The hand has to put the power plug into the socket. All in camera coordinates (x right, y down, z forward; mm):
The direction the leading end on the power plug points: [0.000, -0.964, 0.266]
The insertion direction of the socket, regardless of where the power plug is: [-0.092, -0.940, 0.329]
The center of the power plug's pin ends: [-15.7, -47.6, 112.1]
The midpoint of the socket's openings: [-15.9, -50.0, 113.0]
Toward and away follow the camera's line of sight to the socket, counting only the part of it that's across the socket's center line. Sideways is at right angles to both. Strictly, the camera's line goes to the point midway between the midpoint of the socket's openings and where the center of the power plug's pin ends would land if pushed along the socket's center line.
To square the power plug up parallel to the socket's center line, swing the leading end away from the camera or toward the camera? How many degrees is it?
Away, 4°

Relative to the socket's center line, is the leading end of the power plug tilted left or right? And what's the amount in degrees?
Right, 5°

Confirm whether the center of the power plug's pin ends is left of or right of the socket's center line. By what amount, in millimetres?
0.0 mm
